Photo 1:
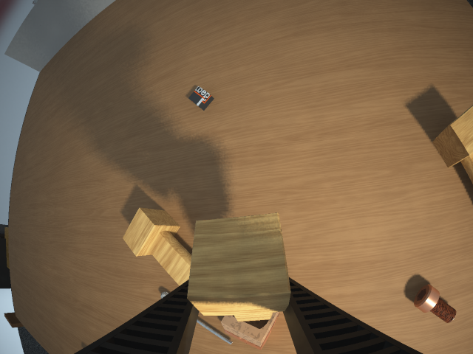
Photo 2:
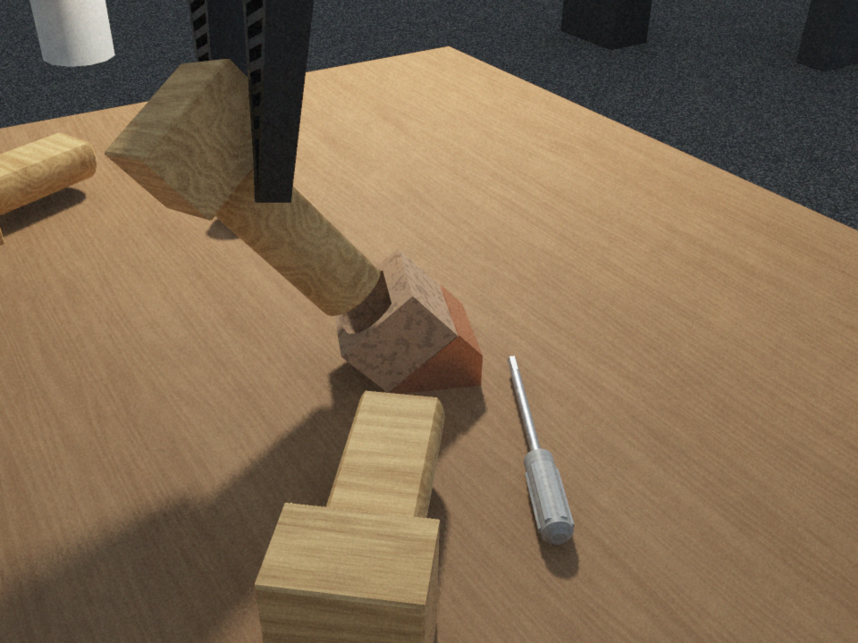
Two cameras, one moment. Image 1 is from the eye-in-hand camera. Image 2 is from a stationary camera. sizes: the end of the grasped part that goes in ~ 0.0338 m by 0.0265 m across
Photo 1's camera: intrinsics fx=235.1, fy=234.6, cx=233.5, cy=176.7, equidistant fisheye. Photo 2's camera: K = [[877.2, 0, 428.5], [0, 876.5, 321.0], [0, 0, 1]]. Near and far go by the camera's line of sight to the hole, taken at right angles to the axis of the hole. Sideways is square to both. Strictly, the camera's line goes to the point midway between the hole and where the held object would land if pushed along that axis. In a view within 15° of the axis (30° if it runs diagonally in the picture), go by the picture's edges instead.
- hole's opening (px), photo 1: (251, 313)
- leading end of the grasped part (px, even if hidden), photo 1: (253, 310)
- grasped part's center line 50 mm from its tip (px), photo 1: (248, 292)
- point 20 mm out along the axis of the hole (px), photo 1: (250, 307)
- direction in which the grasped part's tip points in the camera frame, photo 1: [0.15, 0.74, 0.65]
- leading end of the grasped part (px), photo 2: (352, 286)
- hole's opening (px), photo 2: (370, 300)
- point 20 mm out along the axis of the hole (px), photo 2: (338, 273)
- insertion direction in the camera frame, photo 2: [0.65, 0.56, 0.52]
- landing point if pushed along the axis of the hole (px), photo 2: (368, 299)
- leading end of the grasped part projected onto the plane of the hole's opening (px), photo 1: (253, 314)
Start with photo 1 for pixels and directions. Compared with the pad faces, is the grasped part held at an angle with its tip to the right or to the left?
right
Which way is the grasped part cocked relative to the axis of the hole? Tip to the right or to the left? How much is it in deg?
right, 3.4°
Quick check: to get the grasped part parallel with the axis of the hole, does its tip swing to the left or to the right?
left
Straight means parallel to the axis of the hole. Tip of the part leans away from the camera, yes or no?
Yes
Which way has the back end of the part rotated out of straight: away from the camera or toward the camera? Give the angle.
Toward the camera, 2.1°
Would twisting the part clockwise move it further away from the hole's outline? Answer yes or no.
No
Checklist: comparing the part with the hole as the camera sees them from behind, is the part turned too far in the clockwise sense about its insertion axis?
No
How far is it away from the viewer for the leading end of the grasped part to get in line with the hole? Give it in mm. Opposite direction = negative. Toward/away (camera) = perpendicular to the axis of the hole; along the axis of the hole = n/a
0
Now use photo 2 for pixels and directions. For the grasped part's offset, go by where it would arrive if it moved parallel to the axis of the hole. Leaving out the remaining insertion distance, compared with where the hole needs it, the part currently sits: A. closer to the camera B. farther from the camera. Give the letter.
B
